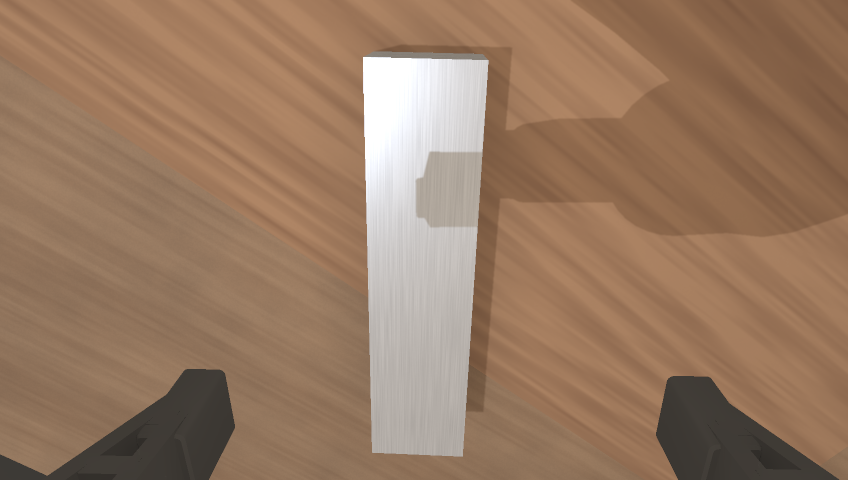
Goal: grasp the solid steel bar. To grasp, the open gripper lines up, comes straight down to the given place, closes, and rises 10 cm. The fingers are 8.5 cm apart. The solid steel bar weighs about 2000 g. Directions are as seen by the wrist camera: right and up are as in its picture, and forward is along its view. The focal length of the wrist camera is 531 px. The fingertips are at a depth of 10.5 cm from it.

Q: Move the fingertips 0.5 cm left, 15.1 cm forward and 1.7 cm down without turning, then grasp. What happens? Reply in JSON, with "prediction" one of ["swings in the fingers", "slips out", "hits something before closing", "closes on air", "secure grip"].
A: {"prediction": "swings in the fingers"}

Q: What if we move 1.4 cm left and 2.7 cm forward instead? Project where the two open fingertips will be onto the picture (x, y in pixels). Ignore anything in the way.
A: (215, 367) and (554, 371)

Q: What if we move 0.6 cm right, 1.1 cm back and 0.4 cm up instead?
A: (242, 396) and (722, 403)

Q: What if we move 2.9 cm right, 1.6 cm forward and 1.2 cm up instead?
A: (383, 325) and (758, 329)

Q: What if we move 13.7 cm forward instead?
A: (339, 310) and (525, 311)

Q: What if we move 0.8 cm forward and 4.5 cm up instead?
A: (244, 178) and (643, 178)

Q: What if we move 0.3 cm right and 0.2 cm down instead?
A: (246, 408) and (675, 415)
